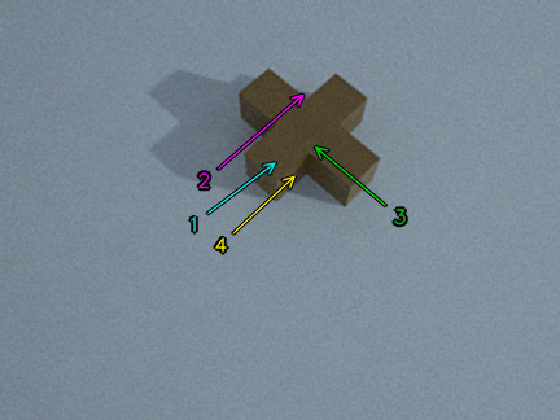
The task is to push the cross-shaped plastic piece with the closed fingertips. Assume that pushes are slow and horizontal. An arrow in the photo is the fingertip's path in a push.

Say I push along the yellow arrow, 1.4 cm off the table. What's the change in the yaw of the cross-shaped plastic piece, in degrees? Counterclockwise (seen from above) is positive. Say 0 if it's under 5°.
7
